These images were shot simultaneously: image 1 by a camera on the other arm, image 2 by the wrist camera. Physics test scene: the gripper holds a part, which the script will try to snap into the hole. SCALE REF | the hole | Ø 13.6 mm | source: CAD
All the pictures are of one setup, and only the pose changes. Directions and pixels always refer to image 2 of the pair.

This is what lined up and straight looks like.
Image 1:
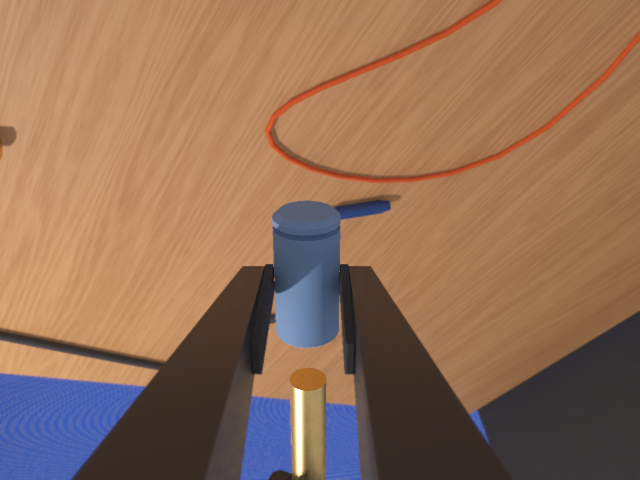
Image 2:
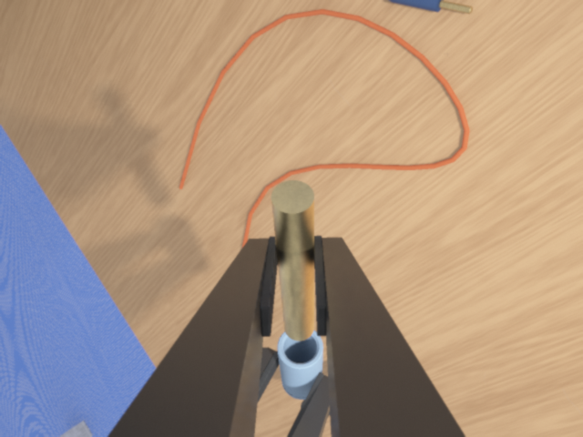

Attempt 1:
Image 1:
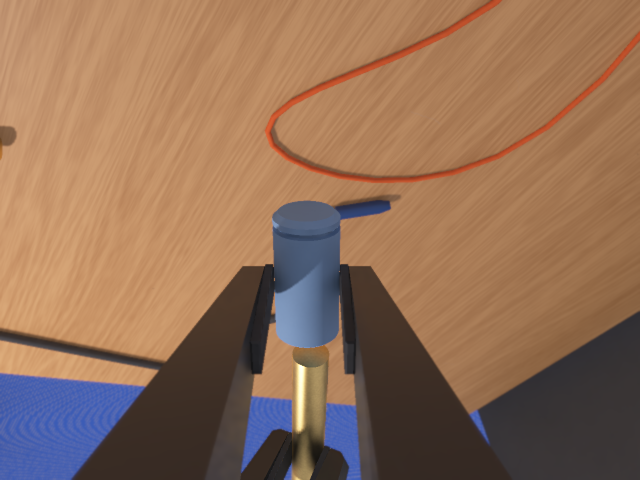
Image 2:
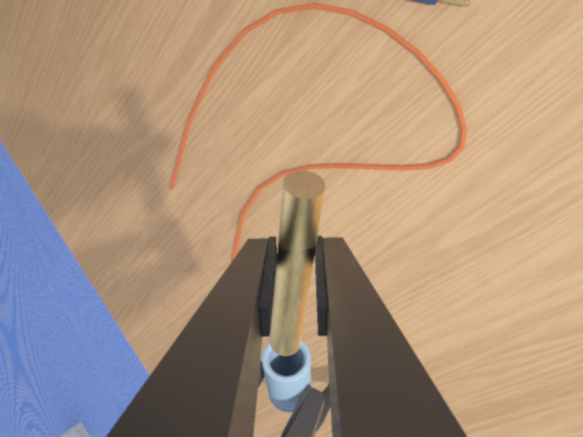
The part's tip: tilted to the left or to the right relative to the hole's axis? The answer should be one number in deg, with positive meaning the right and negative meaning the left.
-7
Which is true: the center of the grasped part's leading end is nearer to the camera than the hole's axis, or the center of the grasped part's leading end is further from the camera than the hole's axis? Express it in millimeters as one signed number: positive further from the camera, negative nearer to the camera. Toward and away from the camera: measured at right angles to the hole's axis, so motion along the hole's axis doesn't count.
1.9
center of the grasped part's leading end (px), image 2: (285, 342)

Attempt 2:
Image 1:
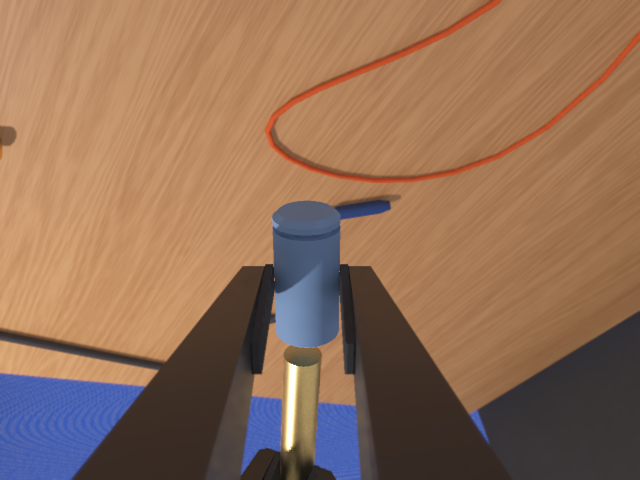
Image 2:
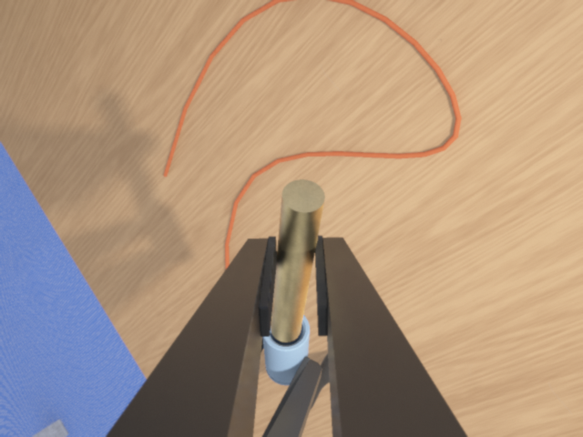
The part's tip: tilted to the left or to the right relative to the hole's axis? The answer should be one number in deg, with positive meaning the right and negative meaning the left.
-4
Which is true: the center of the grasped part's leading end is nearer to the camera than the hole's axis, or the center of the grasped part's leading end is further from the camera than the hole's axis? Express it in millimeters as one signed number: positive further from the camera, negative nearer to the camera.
-3.1
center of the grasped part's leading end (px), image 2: (285, 328)

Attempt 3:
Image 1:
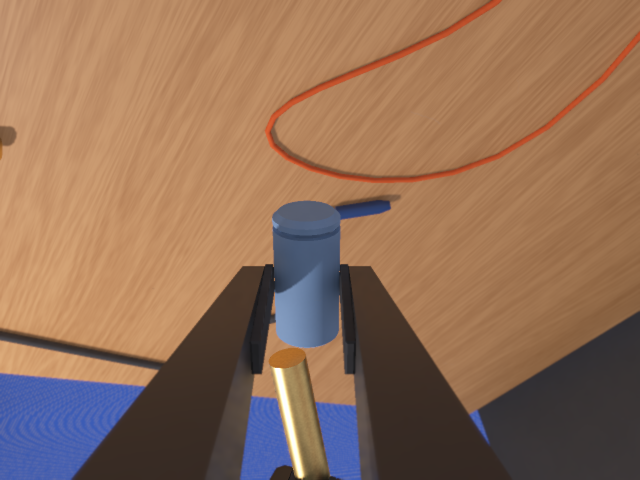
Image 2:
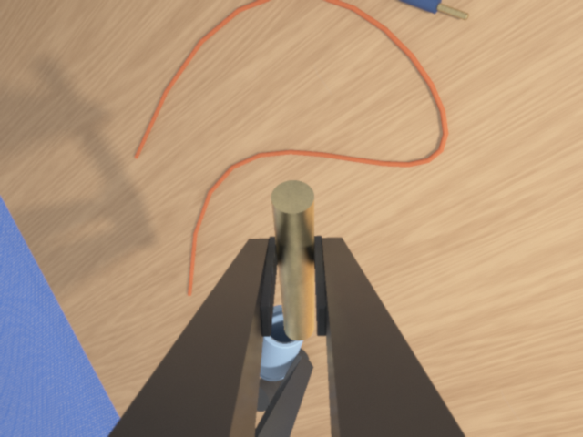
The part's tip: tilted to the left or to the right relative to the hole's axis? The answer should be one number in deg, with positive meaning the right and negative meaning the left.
10
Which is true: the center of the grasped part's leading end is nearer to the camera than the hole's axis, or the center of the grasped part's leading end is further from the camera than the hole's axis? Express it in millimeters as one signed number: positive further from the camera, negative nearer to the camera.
-2.6
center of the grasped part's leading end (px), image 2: (299, 326)

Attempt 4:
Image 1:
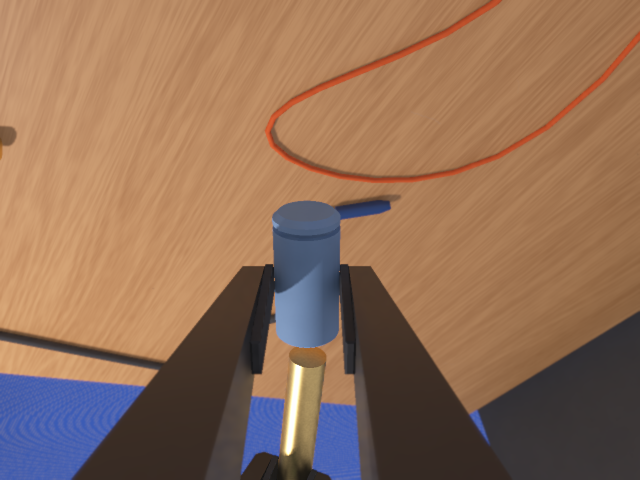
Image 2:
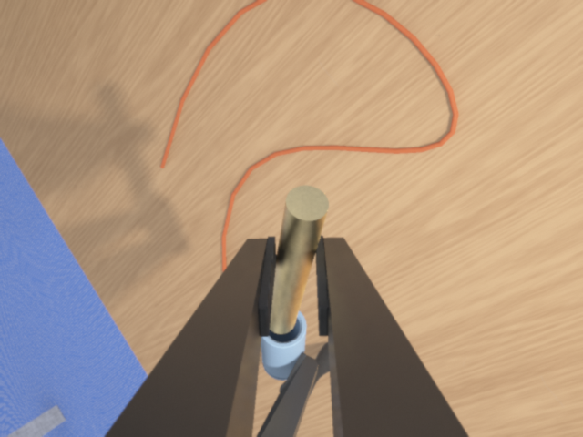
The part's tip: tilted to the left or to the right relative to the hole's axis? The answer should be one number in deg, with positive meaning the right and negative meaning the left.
-5
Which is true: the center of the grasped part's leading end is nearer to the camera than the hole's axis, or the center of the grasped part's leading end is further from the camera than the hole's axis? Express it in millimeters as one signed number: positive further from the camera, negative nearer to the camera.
-1.4
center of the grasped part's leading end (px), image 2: (280, 319)
